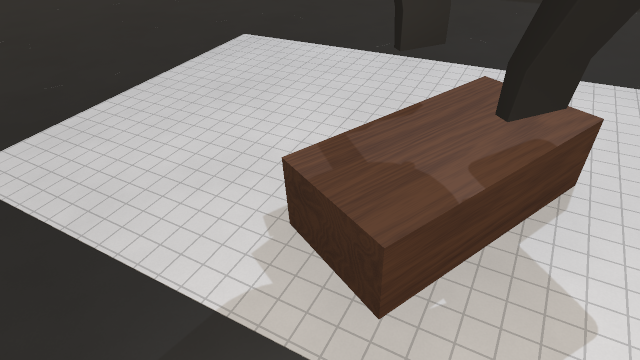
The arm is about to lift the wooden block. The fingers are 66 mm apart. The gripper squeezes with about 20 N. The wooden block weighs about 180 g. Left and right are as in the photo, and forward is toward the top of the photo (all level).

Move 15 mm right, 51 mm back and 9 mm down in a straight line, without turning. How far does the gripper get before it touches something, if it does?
All the way
